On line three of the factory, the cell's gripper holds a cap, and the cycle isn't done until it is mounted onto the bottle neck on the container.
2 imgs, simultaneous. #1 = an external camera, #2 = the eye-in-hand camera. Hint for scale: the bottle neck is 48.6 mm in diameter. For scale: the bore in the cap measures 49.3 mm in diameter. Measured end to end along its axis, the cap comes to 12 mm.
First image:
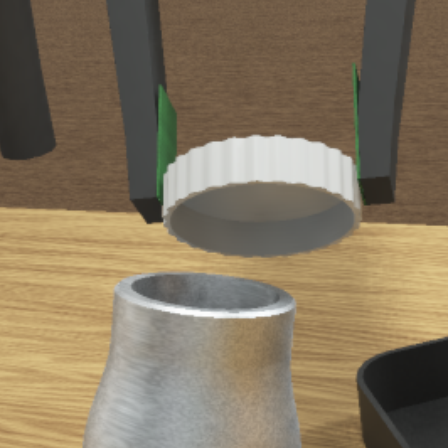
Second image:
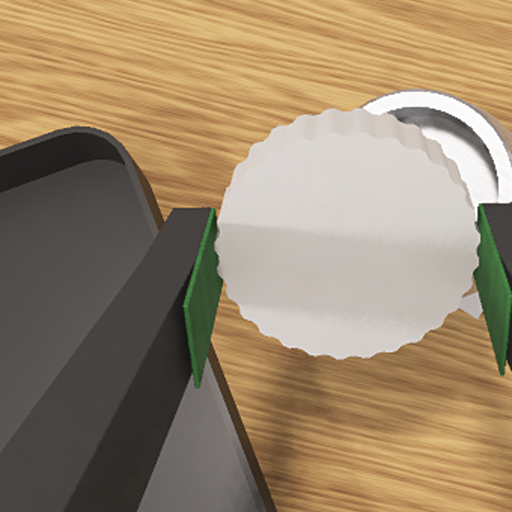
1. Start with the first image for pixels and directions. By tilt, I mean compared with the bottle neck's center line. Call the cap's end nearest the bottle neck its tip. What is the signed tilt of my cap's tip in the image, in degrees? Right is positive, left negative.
5°
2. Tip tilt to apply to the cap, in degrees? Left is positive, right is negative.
+5°
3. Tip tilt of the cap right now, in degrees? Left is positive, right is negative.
-5°
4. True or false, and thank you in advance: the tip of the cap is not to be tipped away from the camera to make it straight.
False
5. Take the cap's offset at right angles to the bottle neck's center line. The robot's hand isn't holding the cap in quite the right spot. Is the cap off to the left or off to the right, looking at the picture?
It's off to the right.
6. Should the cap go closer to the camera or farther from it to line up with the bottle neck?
Closer
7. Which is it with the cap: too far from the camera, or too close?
Too far from the camera, 6 mm.
